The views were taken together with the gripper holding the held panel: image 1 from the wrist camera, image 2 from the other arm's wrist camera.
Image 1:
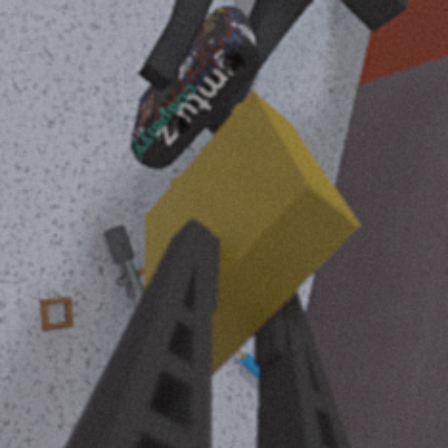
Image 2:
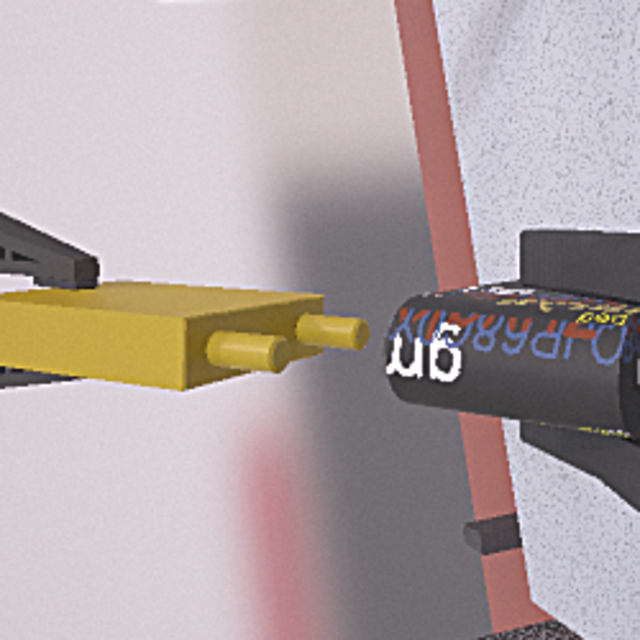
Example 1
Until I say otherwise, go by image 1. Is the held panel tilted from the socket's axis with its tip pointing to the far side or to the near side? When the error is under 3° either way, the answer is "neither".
far side

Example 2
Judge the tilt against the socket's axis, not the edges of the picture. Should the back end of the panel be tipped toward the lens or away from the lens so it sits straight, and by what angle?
Away from the lens, 5°

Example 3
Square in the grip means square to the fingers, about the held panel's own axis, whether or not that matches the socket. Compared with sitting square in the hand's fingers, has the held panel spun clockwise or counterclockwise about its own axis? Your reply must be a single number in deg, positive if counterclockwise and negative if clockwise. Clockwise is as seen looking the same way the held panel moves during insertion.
0

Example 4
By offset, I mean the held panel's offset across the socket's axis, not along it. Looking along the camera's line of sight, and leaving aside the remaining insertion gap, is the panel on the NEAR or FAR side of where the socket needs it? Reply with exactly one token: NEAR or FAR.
FAR

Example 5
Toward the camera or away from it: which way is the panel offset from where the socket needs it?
Away

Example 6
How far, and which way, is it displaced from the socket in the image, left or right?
1.0 mm right

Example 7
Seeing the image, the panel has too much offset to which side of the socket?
The right

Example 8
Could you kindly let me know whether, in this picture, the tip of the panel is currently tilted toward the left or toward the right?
The tip is tilted toward the left.

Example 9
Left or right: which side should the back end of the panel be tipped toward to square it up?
Left
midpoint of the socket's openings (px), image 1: (205, 95)
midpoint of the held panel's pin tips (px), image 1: (211, 150)
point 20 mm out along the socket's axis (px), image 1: (206, 120)
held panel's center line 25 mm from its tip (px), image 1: (220, 185)
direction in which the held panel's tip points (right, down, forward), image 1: [-0.13, -0.42, 0.90]
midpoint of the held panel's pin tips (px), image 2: (325, 344)
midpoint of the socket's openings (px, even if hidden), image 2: (454, 338)
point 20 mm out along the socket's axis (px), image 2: (356, 328)
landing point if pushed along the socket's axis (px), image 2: (463, 360)
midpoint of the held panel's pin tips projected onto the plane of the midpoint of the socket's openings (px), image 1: (209, 109)

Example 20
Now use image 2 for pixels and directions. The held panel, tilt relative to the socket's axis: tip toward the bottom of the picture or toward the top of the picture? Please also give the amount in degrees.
1° up

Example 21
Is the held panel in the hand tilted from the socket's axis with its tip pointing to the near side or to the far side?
far side

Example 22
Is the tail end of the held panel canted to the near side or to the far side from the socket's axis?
near side
